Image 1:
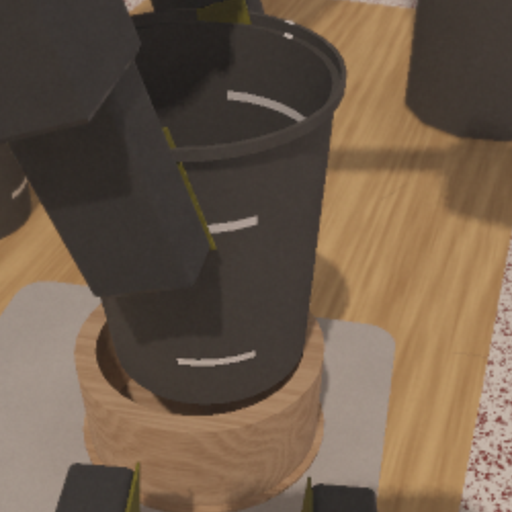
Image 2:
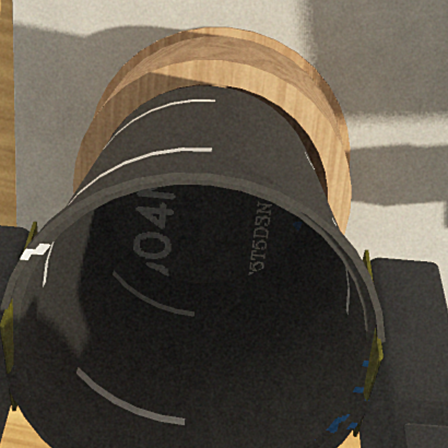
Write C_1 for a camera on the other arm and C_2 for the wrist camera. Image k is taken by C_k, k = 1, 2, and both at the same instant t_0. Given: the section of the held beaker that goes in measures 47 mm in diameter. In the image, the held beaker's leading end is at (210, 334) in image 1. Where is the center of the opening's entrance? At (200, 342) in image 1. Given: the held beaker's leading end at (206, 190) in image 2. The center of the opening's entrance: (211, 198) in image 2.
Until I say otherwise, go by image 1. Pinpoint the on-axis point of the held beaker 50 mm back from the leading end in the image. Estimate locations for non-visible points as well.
(195, 142)
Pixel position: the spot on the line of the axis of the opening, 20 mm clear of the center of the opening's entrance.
(196, 274)
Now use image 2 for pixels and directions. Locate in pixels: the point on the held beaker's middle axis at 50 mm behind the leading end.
(196, 305)
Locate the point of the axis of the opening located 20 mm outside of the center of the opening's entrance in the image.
(204, 234)
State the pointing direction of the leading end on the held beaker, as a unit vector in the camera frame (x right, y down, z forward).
[-0.01, -0.40, 0.92]
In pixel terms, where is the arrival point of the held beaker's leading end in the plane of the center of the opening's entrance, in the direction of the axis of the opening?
(206, 187)
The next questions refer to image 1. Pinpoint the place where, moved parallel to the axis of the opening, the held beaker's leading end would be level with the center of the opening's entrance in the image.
(210, 340)
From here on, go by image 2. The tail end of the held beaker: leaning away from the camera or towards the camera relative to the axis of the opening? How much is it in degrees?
Away, 1°
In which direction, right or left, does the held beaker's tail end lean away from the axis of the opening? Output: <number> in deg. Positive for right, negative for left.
3
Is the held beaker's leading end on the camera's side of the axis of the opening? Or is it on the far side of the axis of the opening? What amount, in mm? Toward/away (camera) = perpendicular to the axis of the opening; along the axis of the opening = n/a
Camera's side, 2.3 mm
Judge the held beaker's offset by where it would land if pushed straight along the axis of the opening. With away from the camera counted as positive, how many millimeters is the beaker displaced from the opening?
-2.3 mm
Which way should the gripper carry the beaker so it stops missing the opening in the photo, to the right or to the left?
It should carry it to the right.
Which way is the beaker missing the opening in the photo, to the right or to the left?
It's missing it to the left.
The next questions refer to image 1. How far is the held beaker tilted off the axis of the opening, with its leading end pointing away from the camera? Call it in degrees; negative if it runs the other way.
2
